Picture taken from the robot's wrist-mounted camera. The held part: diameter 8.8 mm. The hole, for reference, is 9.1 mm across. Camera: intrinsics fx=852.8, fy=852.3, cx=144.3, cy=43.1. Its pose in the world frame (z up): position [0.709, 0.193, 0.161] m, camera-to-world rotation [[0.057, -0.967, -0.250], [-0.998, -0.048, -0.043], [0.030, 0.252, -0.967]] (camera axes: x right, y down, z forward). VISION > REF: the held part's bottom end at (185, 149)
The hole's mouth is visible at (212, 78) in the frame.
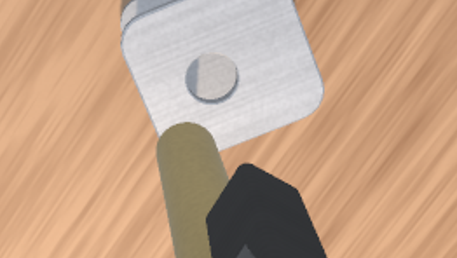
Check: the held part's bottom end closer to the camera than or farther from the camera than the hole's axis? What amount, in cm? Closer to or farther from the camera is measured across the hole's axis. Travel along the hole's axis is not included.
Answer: 0.0 cm
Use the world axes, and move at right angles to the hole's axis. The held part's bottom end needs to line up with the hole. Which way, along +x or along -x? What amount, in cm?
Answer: +x, 0.3 cm
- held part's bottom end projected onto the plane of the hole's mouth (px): (173, 90)
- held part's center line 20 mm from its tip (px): (203, 212)
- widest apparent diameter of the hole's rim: 52 px
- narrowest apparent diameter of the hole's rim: 49 px
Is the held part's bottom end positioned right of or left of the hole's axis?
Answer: left
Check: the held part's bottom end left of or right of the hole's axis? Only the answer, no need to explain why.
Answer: left
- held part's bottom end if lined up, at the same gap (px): (232, 135)
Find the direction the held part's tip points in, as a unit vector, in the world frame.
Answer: [0.01, 0.03, -1.00]
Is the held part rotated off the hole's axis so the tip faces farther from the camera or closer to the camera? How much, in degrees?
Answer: closer, 1°
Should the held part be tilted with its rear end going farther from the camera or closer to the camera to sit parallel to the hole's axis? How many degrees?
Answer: closer, 1°
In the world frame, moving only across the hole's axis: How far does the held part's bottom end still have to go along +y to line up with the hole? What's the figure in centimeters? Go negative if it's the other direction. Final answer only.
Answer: -0.7
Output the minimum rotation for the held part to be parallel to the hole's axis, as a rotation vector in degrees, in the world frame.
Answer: [-2, 1, 0]
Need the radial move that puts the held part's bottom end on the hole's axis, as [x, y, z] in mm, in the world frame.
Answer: [2.5, -6.6, 0.0]
